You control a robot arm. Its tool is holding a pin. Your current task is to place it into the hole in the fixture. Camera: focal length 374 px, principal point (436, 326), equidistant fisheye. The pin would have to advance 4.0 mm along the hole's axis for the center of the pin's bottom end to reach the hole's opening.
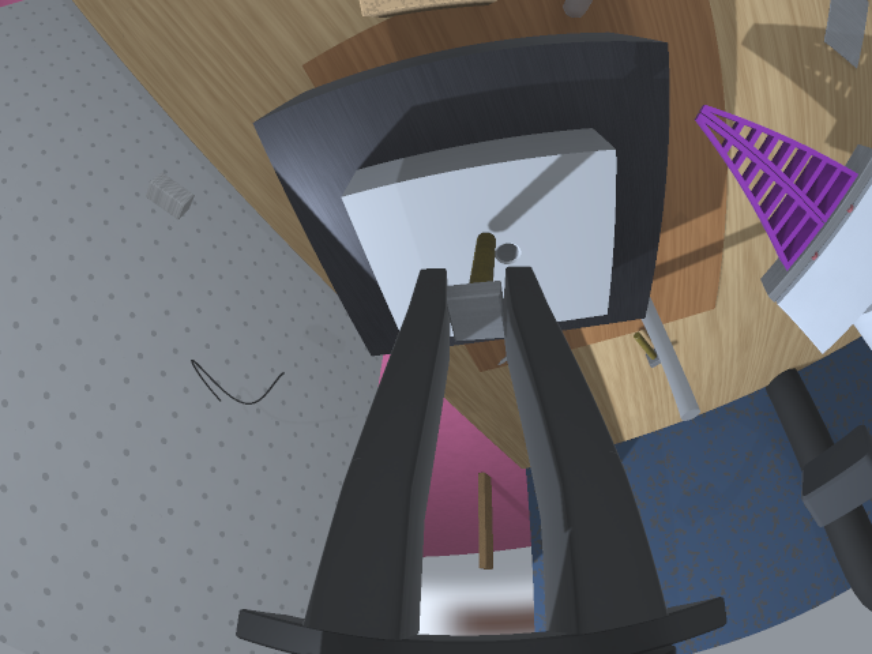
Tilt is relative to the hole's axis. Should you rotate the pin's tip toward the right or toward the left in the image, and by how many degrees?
Toward the left, 5°
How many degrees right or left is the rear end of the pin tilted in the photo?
5° left.
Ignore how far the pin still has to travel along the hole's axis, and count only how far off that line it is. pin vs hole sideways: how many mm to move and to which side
7.9 mm, right
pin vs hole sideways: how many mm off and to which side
7.9 mm, left
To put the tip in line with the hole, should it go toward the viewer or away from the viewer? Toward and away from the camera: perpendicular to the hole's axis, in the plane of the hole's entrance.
Away
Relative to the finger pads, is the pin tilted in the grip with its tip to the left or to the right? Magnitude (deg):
7° right
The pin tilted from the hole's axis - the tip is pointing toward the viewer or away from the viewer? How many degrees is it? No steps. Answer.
9° away
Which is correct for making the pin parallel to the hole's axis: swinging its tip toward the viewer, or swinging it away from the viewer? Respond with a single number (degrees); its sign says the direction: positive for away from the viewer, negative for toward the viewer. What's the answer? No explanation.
-9
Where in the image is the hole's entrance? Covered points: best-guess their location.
(508, 253)
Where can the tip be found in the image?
(486, 239)
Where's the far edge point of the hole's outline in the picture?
(509, 262)
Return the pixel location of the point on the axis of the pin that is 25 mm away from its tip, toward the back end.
(482, 270)
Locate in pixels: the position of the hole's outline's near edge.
(506, 244)
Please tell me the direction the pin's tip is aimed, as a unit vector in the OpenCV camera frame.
[0.17, -0.61, 0.77]
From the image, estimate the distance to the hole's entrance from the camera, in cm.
16.0 cm
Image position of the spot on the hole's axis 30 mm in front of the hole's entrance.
(516, 300)
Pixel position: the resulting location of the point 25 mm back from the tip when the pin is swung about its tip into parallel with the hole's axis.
(491, 278)
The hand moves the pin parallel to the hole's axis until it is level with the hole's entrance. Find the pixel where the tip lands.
(485, 234)
